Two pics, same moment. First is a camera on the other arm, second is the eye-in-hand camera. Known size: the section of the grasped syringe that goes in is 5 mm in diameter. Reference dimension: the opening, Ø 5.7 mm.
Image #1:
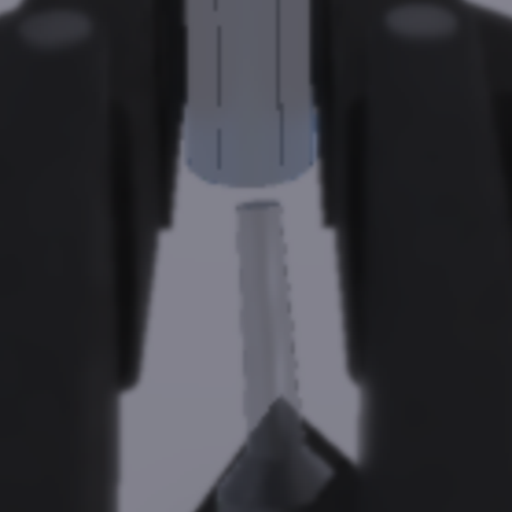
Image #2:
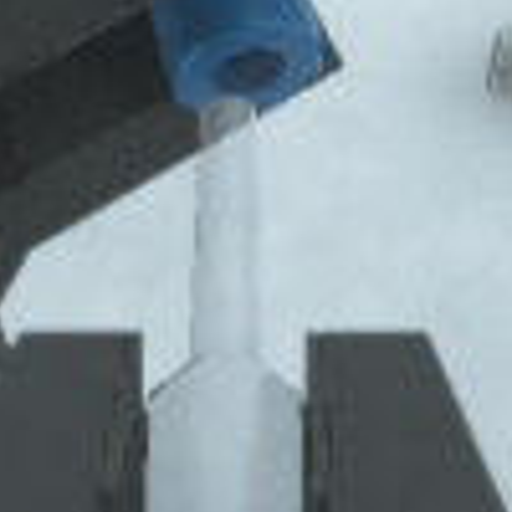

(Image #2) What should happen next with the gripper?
Swing the grasped syringe's back end 15° right, pivoting on its tip. Shift the grasped syringe 2.3 mm right. Then slide it straight in.
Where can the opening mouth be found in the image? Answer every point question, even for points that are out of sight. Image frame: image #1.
(250, 163)
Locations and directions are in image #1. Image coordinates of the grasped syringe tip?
(258, 204)
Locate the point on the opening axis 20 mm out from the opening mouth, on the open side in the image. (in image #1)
(254, 372)
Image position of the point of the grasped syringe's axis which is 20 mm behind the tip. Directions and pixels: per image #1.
(275, 441)
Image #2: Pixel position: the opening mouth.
(249, 72)
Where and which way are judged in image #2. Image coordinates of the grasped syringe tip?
(228, 111)
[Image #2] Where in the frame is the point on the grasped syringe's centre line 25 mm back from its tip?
(224, 424)
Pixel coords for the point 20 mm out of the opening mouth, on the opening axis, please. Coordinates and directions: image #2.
(321, 301)
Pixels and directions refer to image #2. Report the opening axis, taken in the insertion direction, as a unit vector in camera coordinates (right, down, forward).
[-0.26, -0.80, 0.55]
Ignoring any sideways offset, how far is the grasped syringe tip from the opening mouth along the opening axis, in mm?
3.0 mm
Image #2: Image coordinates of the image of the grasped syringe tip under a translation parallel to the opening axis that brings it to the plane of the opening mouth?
(218, 79)
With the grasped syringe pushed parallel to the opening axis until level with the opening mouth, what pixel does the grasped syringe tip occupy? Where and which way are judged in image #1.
(258, 173)
